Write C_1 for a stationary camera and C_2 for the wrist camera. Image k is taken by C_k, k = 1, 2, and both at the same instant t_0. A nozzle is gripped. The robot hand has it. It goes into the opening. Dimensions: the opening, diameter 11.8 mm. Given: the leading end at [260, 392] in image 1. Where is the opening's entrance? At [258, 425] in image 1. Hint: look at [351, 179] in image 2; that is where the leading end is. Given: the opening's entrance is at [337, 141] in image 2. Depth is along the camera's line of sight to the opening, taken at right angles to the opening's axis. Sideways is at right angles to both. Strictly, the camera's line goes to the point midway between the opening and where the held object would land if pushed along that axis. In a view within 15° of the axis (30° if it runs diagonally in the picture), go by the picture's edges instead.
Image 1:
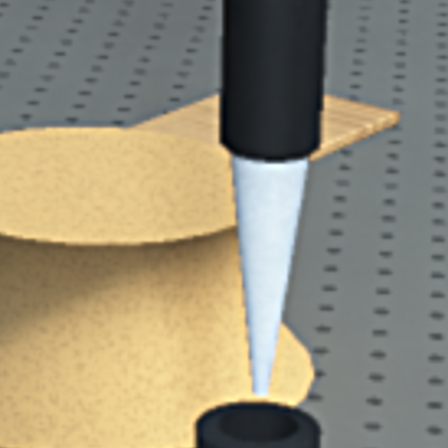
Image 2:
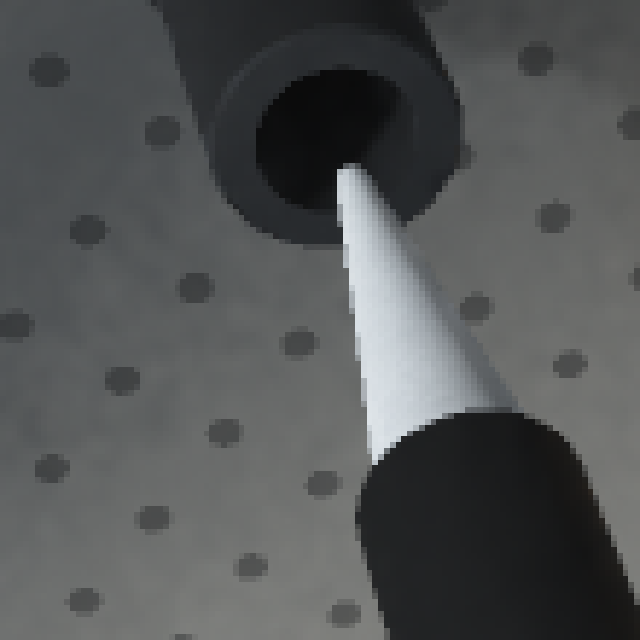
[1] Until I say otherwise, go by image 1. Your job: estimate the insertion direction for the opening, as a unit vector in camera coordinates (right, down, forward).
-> [-0.06, 0.89, 0.46]

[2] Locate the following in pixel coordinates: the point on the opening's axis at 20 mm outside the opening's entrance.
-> [263, 294]

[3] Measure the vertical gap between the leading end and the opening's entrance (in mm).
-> 5.1 mm

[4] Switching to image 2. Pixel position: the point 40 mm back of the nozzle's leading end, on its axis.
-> [483, 539]

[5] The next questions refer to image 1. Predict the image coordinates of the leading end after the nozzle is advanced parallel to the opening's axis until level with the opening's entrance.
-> [258, 425]

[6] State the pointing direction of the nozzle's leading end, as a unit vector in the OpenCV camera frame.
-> [-0.06, 0.89, 0.46]

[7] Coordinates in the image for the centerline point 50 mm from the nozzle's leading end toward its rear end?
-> [273, 47]

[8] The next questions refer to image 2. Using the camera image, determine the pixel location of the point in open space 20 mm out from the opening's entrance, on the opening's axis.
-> [396, 297]

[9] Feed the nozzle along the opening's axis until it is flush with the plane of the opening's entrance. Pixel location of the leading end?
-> [337, 142]

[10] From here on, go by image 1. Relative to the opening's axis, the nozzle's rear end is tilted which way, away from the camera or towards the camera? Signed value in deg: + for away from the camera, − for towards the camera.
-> 0
